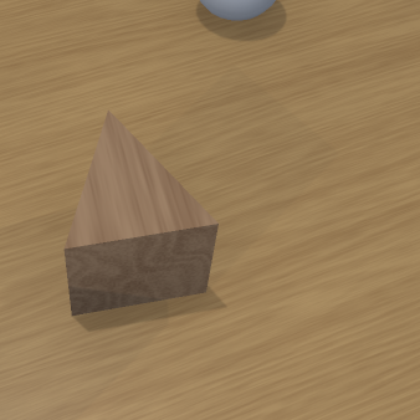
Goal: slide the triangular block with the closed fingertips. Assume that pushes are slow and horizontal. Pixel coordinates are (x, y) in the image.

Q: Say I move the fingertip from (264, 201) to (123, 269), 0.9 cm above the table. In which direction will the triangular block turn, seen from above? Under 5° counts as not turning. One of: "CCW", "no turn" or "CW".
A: CW
